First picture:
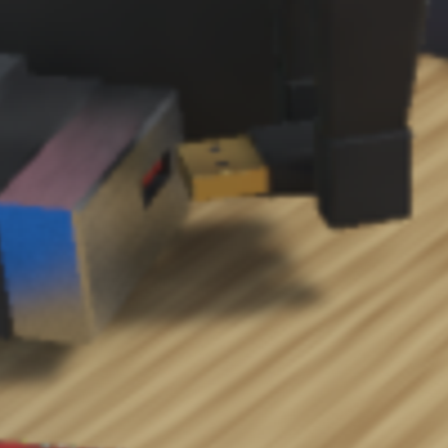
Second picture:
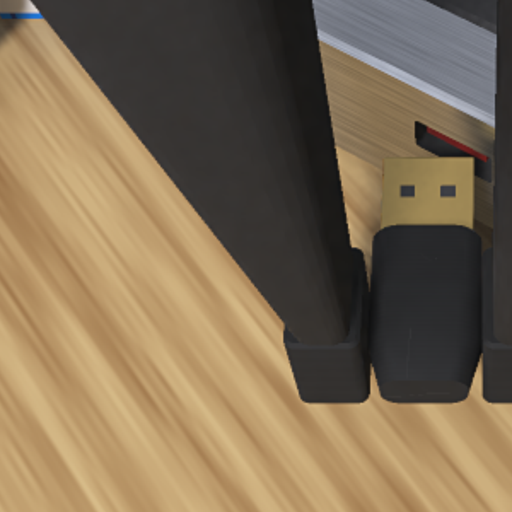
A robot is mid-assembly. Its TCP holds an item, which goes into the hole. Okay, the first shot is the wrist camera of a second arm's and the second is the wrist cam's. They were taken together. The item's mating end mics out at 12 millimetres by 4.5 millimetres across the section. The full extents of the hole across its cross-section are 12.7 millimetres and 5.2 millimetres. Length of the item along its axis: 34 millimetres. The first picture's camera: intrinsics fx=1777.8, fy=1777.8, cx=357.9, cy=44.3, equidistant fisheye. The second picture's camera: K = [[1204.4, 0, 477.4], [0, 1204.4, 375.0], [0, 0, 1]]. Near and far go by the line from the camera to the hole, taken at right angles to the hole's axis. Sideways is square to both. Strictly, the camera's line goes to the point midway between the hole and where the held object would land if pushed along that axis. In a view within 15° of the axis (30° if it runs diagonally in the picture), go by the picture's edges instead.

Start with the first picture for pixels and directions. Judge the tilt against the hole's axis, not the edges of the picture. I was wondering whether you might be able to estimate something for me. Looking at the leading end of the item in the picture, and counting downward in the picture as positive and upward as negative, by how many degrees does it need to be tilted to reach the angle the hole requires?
-12.4°

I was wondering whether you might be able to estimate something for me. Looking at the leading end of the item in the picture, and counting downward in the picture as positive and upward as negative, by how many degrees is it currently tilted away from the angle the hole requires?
+12.4°

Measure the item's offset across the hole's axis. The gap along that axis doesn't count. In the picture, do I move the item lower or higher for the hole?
Move it lower in the picture.

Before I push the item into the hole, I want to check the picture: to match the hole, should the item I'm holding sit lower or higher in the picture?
lower

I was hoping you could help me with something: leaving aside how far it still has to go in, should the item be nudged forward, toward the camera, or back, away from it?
back

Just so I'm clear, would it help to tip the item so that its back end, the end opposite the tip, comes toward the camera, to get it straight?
Yes
